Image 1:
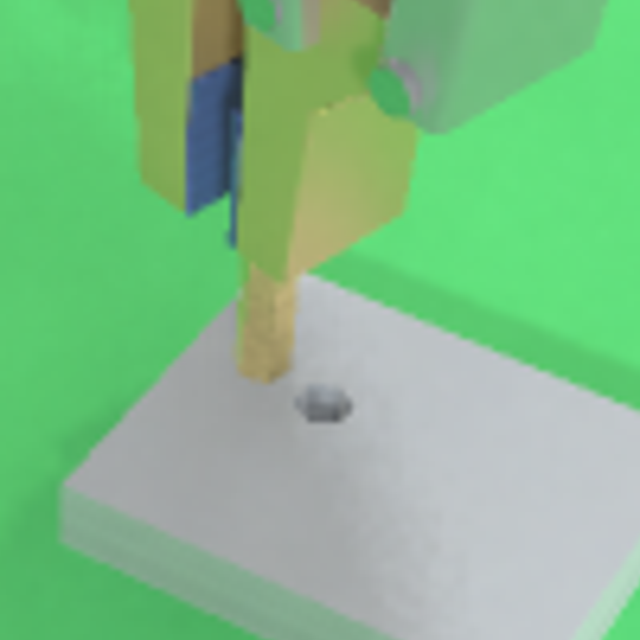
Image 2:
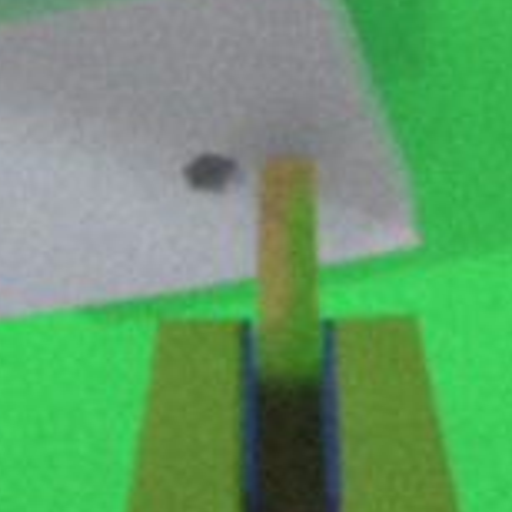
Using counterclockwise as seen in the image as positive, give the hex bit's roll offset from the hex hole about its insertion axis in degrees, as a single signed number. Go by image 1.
-16
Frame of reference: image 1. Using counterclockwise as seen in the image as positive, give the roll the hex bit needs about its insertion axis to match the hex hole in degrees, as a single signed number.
16
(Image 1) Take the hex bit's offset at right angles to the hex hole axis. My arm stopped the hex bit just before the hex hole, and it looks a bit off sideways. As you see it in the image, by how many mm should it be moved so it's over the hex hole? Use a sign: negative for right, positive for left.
-6.1 mm
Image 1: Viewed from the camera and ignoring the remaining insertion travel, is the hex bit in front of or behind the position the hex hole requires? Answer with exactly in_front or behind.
behind
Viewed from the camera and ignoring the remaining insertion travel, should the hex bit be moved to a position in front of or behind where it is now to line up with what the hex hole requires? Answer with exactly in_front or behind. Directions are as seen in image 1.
in_front
